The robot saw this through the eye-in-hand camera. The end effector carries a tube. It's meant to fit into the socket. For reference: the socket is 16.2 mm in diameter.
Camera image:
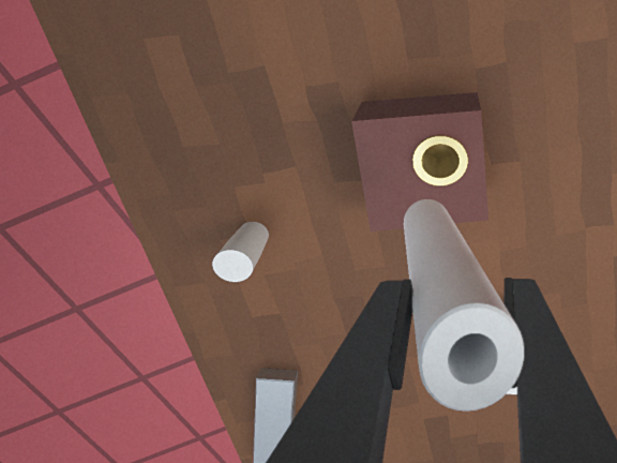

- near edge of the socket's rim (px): [441, 143]

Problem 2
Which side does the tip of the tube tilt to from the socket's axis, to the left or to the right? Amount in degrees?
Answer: 5 degrees left
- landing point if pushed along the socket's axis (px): [429, 172]
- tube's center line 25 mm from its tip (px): [432, 239]

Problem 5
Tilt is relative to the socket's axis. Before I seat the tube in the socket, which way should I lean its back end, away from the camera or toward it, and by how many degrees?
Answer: Away from the camera, by 21 degrees.
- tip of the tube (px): [426, 222]
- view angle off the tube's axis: 13 degrees
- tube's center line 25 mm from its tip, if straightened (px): [423, 268]

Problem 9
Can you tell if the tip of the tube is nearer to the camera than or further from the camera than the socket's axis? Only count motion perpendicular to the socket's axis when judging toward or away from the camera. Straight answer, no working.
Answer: further

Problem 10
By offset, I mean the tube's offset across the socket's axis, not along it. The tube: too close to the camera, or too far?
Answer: Too far
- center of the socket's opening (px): [440, 161]
